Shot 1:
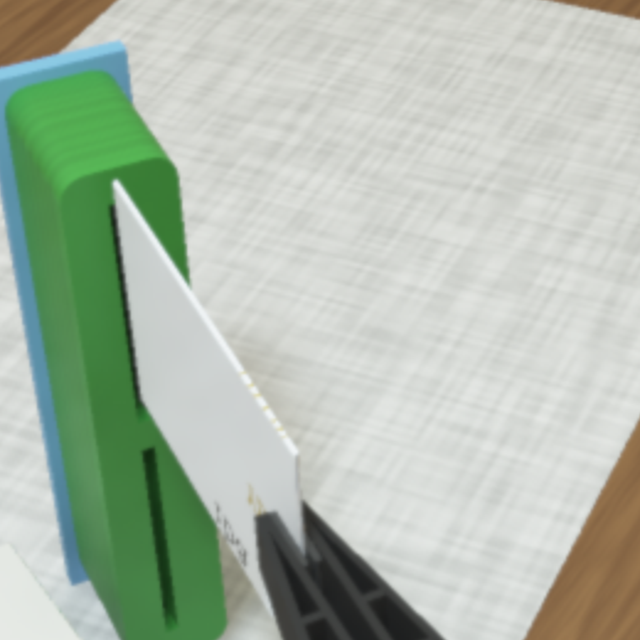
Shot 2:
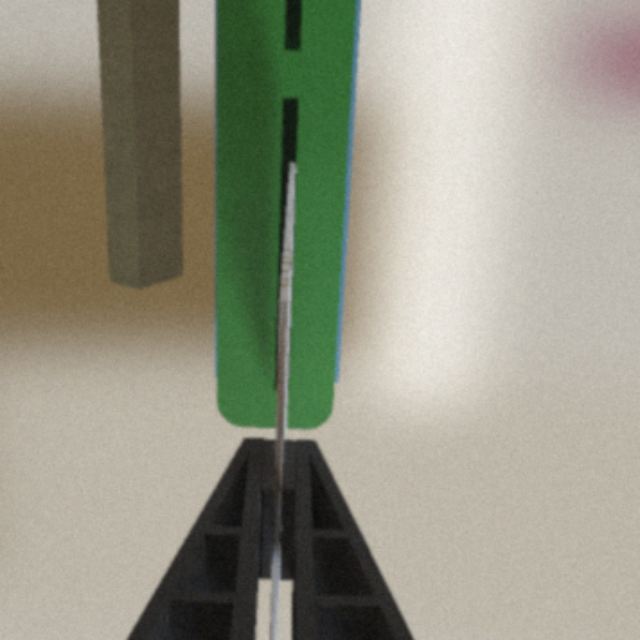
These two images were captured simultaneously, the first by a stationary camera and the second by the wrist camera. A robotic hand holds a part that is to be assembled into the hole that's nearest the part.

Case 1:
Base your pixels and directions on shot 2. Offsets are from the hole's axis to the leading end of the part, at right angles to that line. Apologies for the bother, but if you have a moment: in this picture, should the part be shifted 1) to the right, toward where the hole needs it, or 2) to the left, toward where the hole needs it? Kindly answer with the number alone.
2
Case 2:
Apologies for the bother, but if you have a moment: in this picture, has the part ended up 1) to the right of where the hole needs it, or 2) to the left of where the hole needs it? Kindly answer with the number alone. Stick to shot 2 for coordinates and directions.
1
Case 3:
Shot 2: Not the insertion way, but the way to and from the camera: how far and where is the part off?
9.4 mm too far from the camera
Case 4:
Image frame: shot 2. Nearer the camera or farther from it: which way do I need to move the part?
Nearer the camera.
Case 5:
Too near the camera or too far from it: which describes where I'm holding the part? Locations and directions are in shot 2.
Too far from it.
